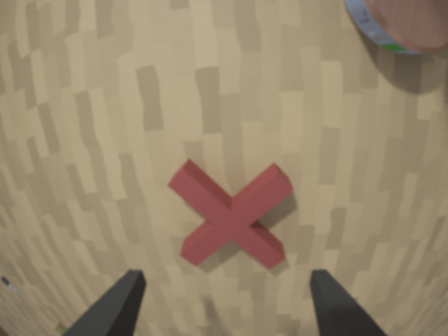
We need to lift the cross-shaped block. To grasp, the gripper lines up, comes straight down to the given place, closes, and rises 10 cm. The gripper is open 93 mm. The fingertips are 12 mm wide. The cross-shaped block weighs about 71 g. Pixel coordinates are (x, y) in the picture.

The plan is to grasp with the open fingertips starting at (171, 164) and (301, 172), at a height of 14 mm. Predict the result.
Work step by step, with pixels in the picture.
Way in: clear.
The fingers overlap it by 9 mm from their tips.
They only catch its edge, so the first finger pushes it aside.
Answer: A finger catches its edge, and pushes it aside.
